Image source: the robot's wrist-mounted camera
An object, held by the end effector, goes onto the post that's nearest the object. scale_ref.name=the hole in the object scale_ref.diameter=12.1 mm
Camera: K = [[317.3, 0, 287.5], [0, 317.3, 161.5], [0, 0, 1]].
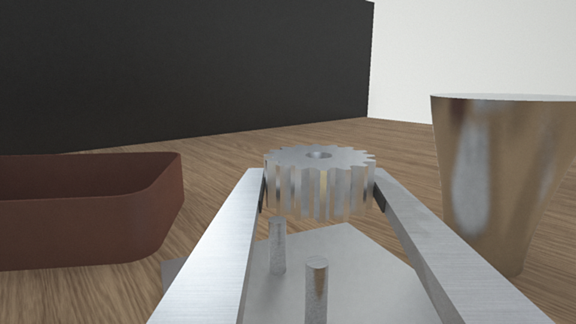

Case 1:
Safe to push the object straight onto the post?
Yes. It's lined up and straight, so push it straight on.

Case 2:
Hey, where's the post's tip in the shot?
[317, 261]

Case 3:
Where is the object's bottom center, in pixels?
[317, 199]

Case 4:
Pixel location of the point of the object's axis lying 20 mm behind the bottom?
[319, 157]

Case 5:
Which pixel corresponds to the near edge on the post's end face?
[317, 268]

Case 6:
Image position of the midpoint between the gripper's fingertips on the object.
[314, 172]

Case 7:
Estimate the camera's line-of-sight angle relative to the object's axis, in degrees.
68°

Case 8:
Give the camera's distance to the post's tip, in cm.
16.1 cm

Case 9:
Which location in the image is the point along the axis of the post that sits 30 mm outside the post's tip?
[318, 203]

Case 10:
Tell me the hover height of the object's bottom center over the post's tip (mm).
31.8 mm

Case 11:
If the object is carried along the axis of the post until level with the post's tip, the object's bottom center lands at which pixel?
[316, 261]
